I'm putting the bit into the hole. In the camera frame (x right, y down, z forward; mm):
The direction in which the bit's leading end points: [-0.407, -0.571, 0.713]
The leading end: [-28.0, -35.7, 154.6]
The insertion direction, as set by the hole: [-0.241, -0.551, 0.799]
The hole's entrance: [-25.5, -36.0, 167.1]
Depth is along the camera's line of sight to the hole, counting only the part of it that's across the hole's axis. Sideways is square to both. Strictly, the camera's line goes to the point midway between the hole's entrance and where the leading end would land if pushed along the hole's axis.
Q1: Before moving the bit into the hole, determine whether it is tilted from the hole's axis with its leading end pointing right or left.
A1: Left
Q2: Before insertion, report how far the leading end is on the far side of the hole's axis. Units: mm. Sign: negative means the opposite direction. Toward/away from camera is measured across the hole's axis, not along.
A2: -7.6
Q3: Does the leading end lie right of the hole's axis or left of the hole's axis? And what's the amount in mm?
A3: Left, 3.6 mm
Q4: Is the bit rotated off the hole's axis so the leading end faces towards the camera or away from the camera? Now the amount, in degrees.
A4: Towards, 5°
